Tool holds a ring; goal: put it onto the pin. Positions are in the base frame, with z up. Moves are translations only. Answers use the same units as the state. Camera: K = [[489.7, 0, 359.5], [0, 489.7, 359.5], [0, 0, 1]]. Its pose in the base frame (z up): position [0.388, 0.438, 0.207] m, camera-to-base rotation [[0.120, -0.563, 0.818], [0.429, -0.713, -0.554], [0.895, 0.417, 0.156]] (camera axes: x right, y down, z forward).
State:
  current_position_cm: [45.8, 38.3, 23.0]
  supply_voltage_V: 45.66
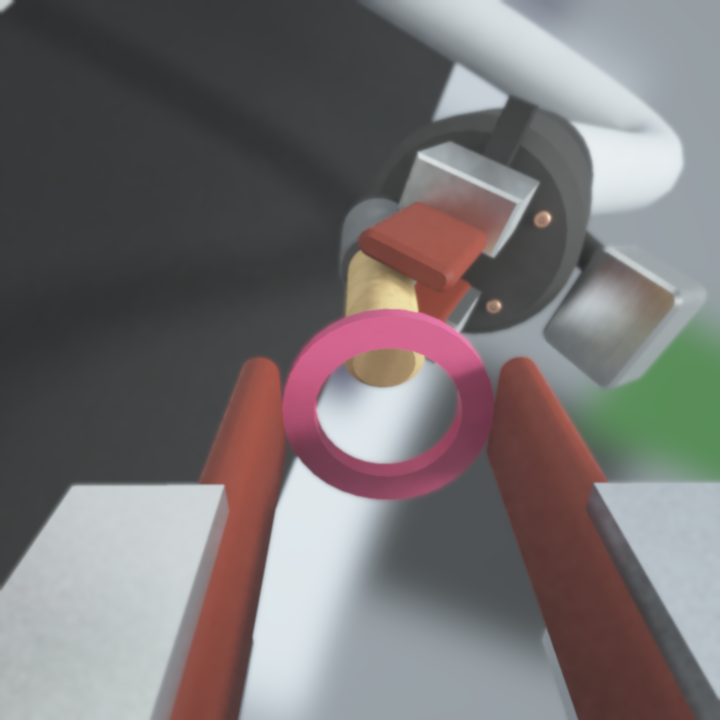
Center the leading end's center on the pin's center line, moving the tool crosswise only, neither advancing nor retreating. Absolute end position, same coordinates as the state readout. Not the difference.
[45.8, 38.5, 22.9]
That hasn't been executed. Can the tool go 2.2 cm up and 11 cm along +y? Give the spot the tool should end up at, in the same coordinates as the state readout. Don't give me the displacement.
[45.8, 49.3, 25.2]
